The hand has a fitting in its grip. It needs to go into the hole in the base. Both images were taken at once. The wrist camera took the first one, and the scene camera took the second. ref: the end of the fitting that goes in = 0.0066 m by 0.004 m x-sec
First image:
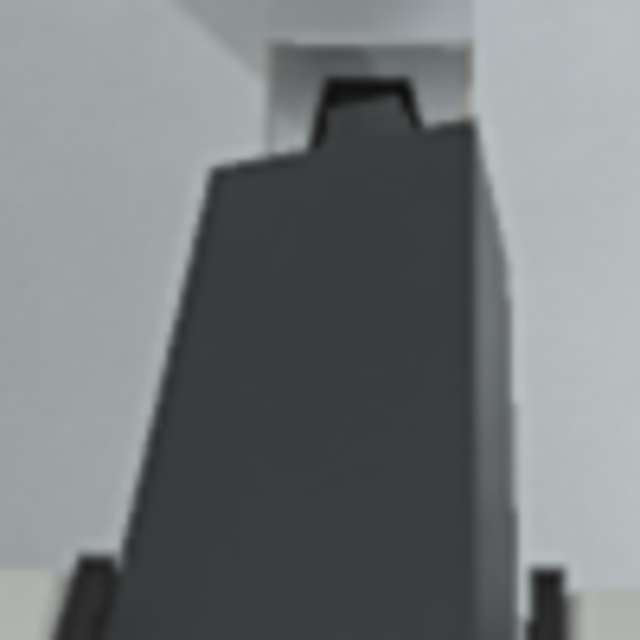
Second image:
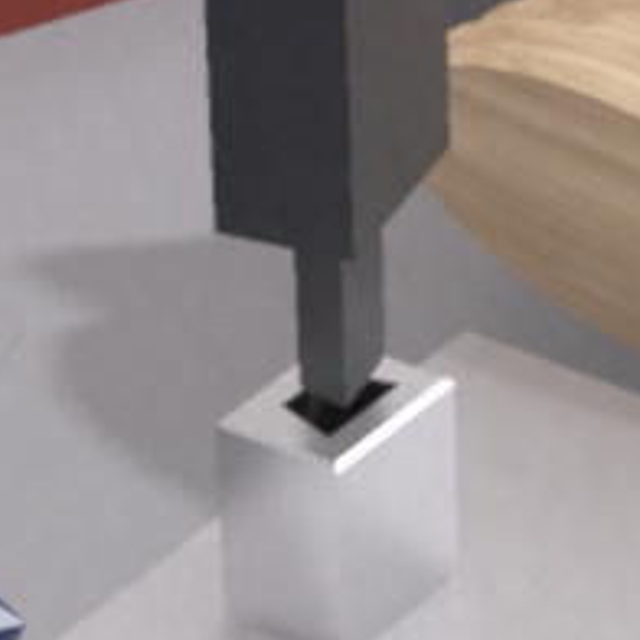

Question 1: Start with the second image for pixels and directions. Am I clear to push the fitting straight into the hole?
No. Roll the fitting 13 degrees clockwise, as seen from its rear end. Then push it straight in.
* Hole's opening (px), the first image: (368, 114)
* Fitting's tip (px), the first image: (370, 126)
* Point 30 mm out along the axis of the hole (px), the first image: (348, 309)
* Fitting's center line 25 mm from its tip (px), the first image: (354, 287)
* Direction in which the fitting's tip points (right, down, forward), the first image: [-0.01, -0.38, 0.93]
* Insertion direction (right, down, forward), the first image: [-0.01, -0.38, 0.93]
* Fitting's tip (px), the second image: (339, 382)
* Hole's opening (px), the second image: (334, 399)
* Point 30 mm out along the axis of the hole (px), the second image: (322, 14)
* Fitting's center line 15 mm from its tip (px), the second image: (333, 192)
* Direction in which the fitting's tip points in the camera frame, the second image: [0.05, 0.83, 0.55]
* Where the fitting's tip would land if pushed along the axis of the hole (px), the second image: (340, 399)
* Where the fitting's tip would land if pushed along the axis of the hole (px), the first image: (370, 118)
